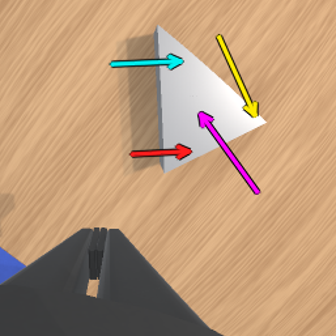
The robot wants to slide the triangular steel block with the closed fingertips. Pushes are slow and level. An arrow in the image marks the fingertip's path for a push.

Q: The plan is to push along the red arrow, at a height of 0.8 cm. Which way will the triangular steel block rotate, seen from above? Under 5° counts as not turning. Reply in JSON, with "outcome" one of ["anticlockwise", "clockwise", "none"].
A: {"outcome": "anticlockwise"}
